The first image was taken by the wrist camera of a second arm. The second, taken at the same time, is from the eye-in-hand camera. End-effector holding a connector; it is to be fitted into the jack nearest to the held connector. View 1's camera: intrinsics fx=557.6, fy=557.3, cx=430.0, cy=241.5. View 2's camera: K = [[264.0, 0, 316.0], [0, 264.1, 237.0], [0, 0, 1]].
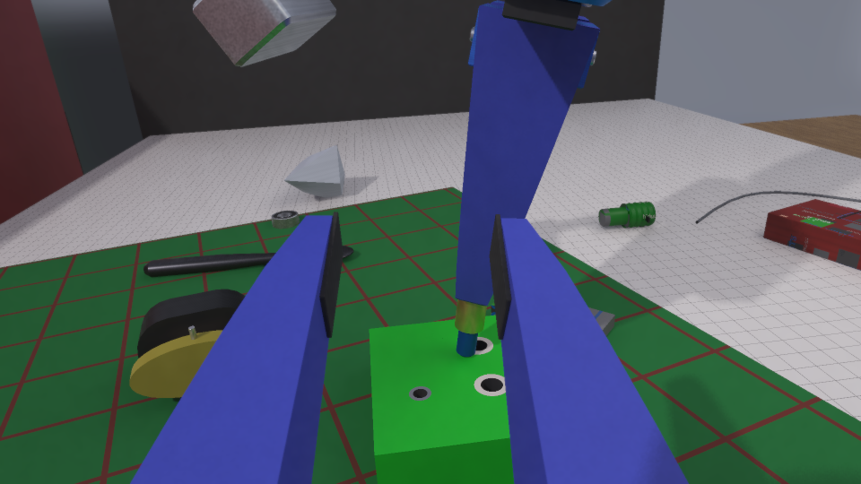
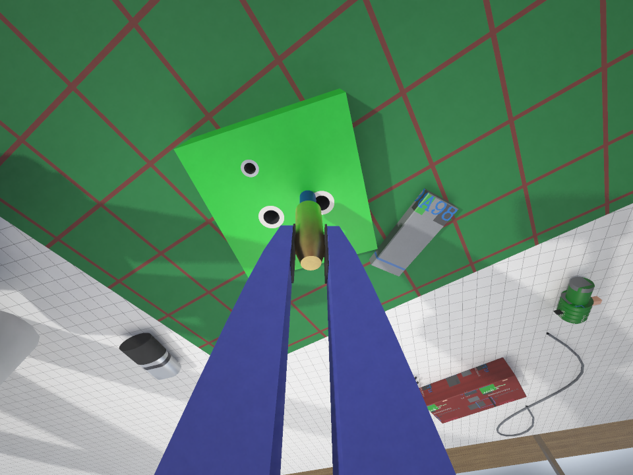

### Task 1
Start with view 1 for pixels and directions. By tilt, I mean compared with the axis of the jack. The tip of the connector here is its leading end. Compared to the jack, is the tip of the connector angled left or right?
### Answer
Left.

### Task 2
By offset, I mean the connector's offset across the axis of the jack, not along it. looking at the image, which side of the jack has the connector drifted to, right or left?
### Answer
left

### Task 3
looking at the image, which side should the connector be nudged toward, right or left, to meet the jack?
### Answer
right

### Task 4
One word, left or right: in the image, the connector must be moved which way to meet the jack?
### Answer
right

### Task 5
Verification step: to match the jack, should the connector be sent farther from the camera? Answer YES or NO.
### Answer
YES

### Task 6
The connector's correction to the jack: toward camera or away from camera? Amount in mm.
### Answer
Away from camera, 7 mm.

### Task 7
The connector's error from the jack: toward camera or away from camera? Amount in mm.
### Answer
Toward camera, 7 mm.
